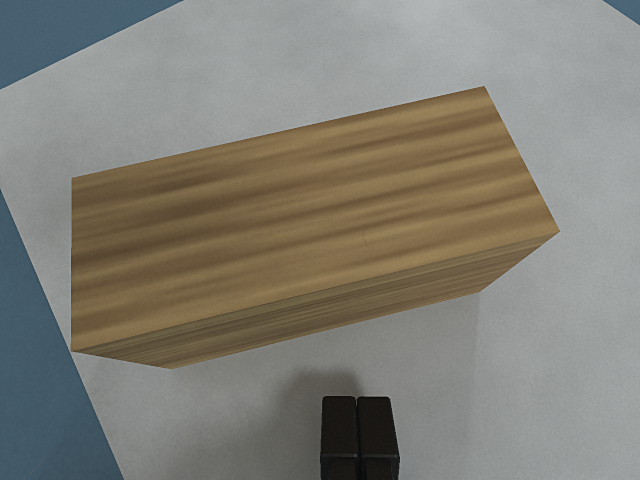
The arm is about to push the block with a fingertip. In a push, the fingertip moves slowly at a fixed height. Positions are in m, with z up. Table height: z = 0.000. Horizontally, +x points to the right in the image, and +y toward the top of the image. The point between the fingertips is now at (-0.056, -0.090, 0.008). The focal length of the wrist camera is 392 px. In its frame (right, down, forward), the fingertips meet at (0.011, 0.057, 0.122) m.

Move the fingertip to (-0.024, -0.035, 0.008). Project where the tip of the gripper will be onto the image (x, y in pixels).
(439, 256)

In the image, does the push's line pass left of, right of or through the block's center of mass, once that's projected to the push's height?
Right of it

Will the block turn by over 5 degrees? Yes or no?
Yes

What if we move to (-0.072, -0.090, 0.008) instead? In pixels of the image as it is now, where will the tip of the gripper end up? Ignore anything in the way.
(305, 423)
